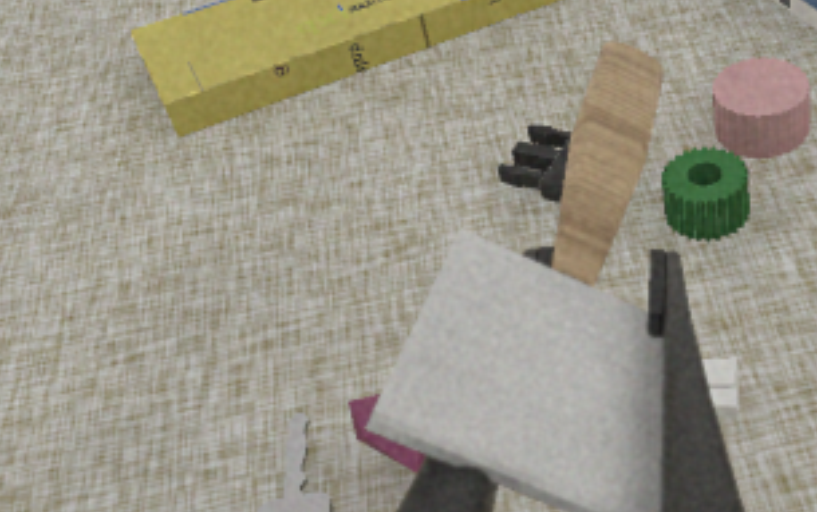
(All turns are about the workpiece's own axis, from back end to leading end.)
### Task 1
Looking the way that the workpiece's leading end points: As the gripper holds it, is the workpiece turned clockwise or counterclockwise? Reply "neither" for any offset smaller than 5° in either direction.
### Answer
Clockwise
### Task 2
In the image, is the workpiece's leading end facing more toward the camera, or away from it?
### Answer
Away
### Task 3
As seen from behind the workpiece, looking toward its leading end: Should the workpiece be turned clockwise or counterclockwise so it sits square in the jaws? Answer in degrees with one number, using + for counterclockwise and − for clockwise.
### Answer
+24
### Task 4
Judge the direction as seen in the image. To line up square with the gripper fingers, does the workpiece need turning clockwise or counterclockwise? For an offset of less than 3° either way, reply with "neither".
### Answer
Counterclockwise
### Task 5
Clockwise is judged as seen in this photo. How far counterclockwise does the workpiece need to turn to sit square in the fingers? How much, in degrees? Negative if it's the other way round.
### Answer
+24
